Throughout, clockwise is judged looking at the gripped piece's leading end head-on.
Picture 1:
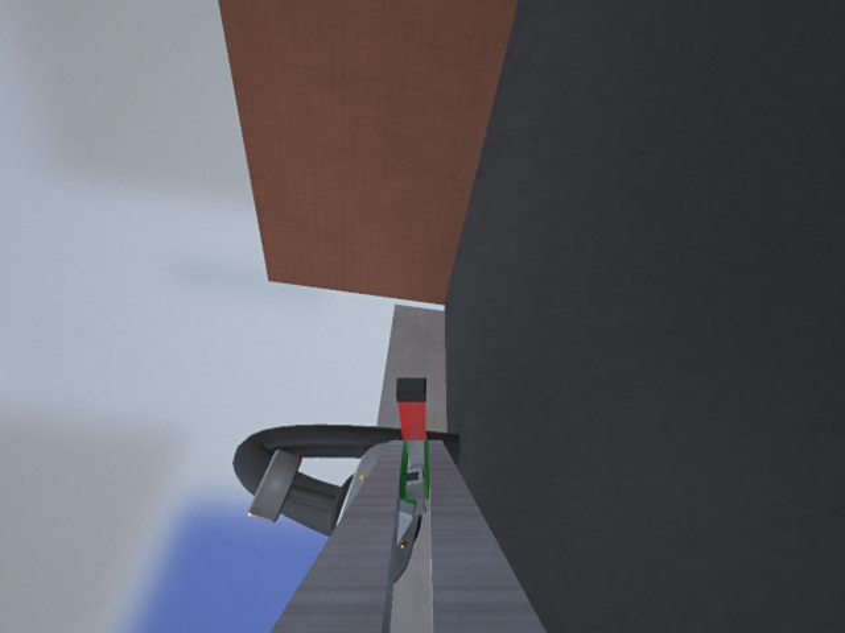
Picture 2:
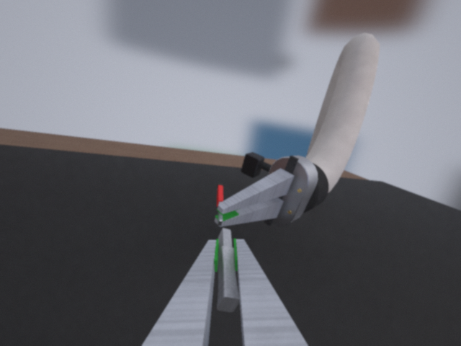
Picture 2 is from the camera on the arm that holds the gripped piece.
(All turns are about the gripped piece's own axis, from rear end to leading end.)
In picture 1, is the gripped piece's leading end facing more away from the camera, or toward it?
Toward

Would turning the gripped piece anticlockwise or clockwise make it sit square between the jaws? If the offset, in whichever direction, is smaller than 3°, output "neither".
Clockwise

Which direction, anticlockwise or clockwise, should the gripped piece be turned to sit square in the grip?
Clockwise
